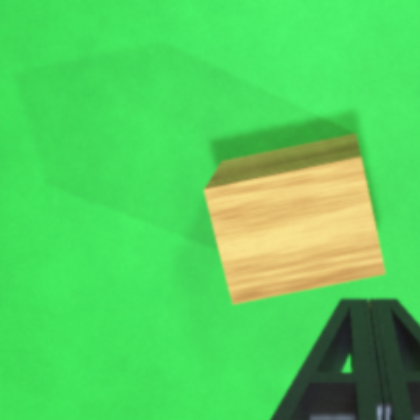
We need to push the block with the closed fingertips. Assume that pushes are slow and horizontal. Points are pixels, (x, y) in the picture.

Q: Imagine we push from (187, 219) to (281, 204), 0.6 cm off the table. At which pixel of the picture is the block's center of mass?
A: (298, 213)

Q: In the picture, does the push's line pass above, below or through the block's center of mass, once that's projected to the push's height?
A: Through it

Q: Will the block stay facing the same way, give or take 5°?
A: Yes.
